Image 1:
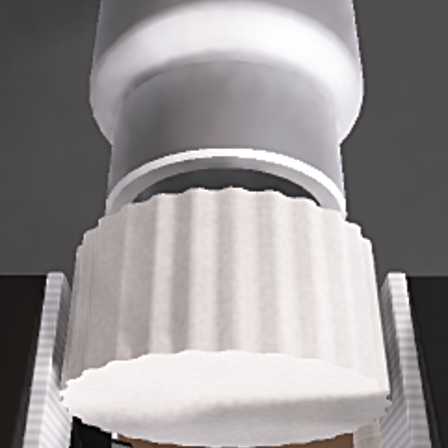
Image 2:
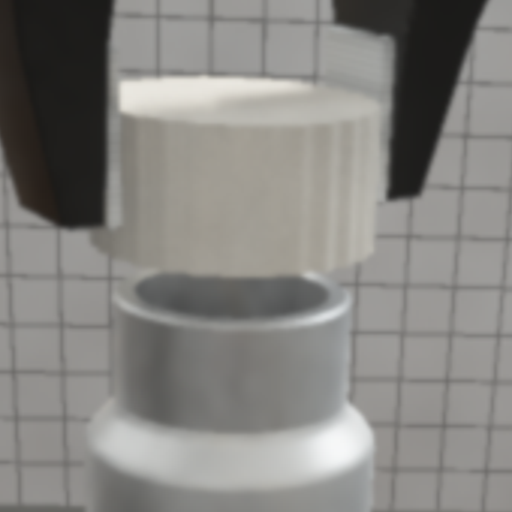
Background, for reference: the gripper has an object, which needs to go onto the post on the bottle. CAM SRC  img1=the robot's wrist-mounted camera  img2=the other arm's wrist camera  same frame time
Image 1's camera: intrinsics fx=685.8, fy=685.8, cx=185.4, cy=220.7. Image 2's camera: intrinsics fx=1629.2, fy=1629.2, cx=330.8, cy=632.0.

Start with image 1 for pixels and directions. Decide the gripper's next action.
It's lined up and straight, so push it straight on.
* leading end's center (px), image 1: (223, 269)
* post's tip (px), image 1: (224, 225)
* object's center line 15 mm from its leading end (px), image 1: (223, 365)
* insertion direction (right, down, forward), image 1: [0.03, -0.85, 0.52]
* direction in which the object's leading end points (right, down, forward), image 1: [0.03, -0.85, 0.52]
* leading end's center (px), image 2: (232, 241)
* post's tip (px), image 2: (232, 290)
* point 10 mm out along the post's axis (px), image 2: (233, 226)
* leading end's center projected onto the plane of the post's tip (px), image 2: (231, 291)
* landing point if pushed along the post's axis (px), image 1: (223, 225)
